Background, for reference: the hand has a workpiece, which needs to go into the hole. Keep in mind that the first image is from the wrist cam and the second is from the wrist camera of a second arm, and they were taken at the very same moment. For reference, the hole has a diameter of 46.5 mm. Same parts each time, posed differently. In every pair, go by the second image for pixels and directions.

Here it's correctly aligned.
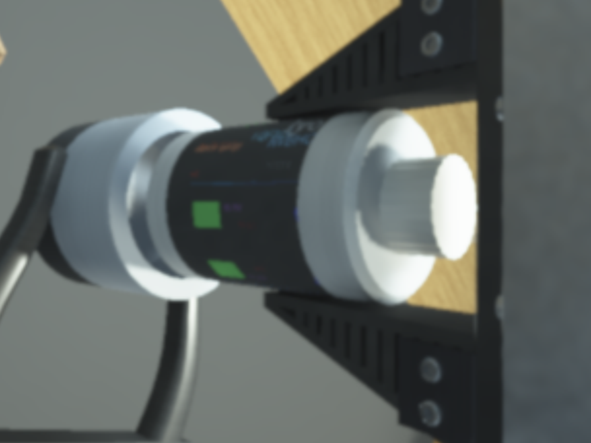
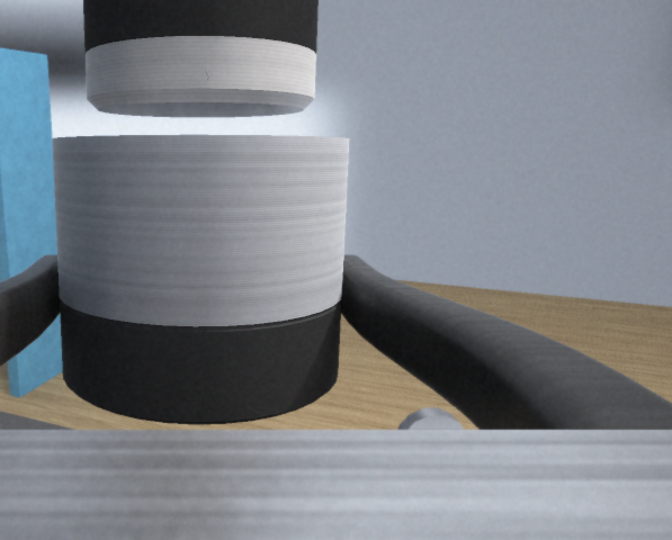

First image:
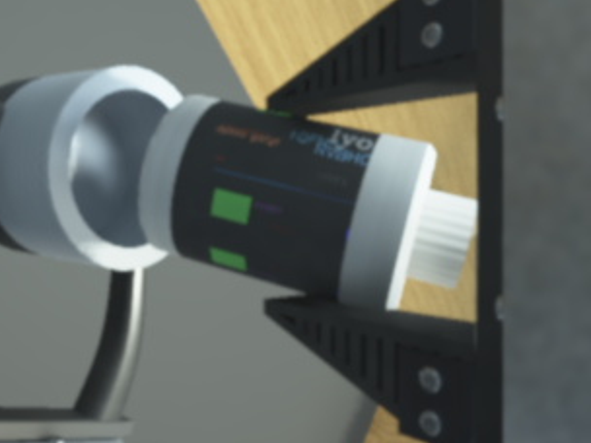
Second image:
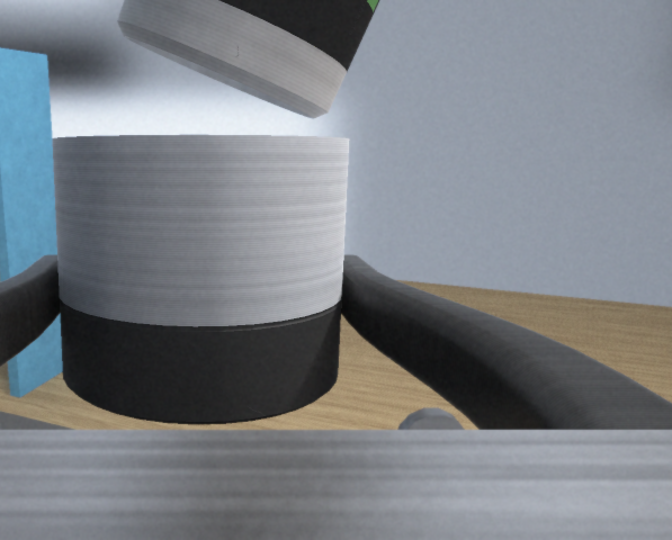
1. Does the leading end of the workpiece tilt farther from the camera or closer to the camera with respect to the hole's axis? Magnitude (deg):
Farther, 5°

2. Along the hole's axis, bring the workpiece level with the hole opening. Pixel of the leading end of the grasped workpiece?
(219, 139)

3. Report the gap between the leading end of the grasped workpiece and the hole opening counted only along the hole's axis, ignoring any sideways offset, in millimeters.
12.0 mm
